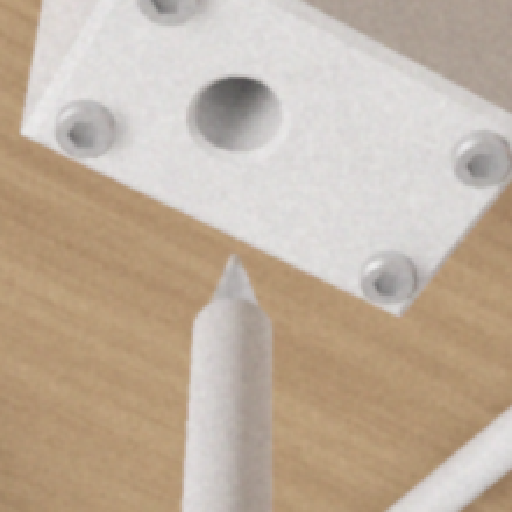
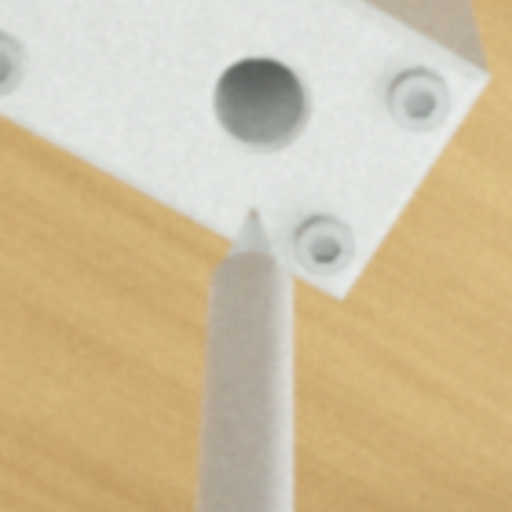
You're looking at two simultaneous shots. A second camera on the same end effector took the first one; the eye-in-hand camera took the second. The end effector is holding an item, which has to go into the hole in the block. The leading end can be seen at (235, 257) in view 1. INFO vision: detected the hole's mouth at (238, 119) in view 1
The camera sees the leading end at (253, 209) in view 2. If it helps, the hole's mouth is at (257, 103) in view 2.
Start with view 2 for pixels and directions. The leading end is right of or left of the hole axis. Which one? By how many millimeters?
0.1 mm right
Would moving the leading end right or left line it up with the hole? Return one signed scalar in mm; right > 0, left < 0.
-0.1
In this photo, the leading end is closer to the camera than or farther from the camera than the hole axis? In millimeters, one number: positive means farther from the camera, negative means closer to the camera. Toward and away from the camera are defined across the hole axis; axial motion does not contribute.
1.0
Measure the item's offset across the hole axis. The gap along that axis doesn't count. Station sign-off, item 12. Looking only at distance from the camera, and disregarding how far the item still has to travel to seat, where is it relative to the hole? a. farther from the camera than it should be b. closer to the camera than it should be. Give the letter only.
a
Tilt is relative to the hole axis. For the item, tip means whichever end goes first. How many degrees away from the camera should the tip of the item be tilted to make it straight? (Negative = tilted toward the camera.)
7°
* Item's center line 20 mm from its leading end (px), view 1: (231, 365)
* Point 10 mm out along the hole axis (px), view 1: (237, 170)
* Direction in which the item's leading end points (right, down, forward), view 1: [0.00, -0.59, 0.81]
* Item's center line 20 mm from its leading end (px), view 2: (249, 322)
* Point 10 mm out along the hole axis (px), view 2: (256, 136)
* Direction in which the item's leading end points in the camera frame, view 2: [0.00, -0.59, 0.81]
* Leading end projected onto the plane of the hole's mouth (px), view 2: (257, 112)
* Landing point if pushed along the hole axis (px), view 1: (238, 111)
